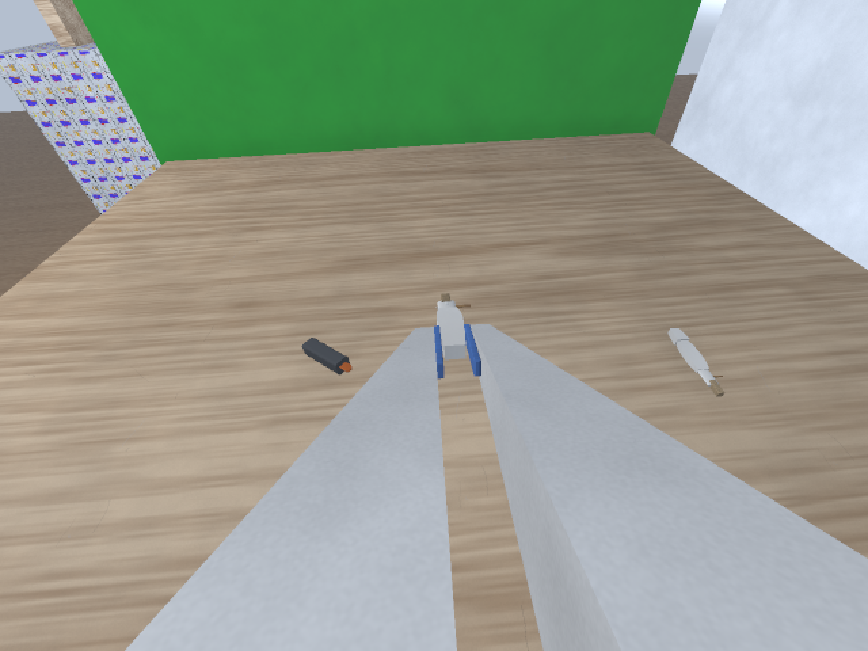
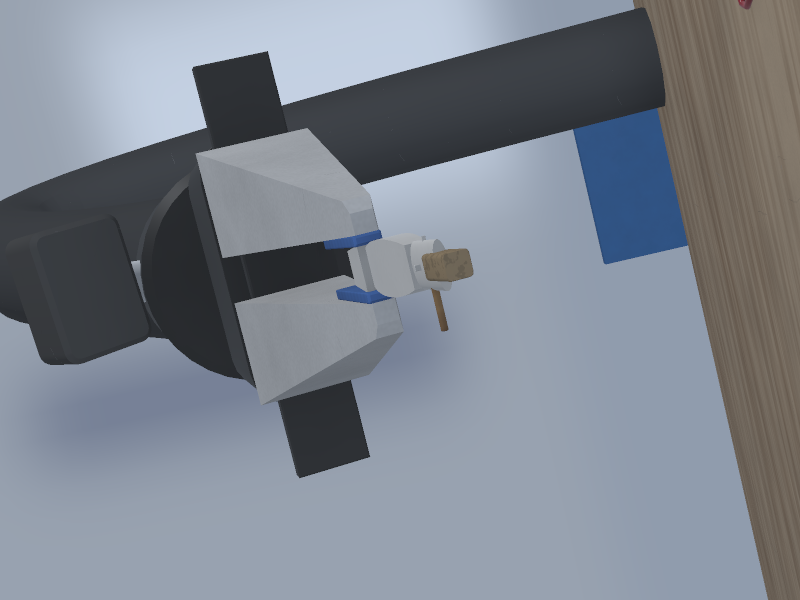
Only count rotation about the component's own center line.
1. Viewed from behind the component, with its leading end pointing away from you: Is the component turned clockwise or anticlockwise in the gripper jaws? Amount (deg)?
anticlockwise, 0.4°
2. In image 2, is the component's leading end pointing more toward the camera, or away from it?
toward
